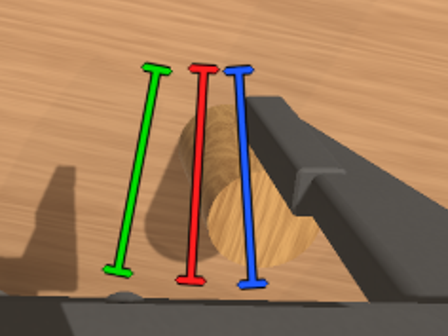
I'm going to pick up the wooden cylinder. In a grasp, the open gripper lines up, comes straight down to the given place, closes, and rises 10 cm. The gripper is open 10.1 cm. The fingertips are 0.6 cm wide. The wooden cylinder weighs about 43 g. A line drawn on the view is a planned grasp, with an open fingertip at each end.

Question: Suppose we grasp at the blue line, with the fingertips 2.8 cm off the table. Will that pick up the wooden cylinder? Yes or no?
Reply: Yes
